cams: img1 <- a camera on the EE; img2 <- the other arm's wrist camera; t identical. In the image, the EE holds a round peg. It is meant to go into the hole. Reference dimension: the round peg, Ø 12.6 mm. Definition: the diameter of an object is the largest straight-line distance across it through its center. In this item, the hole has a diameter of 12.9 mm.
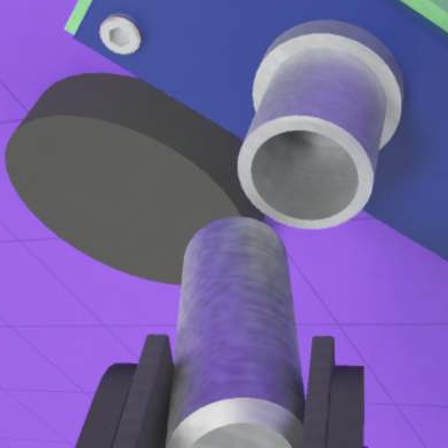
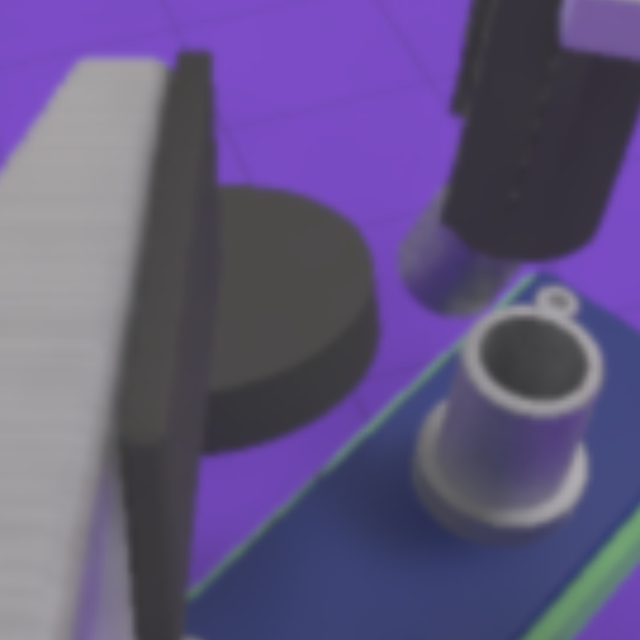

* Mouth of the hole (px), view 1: [304, 176]
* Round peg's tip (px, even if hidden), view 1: [236, 257]
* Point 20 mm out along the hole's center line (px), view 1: [271, 288]
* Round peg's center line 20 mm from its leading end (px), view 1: [237, 349]
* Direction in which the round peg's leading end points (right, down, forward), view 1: [-0.17, -0.39, 0.91]
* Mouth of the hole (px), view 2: [534, 357]
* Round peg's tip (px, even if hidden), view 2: [444, 274]
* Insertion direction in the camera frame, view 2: [-0.21, 0.72, 0.67]
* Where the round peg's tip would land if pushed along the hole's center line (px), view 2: [441, 287]
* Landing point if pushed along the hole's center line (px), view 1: [240, 245]
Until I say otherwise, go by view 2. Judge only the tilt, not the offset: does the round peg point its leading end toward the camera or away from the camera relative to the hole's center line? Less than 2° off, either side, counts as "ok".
Away
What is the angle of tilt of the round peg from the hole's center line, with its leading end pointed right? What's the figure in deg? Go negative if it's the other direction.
-12.9
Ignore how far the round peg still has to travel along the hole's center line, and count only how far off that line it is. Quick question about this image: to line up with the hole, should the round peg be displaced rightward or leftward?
It should be displaced rightward.
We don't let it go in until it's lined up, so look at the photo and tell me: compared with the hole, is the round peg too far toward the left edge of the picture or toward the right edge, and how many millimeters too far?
Toward the left edge, 12.5 mm
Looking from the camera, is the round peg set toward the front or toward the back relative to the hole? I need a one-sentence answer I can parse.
It is set toward the back.
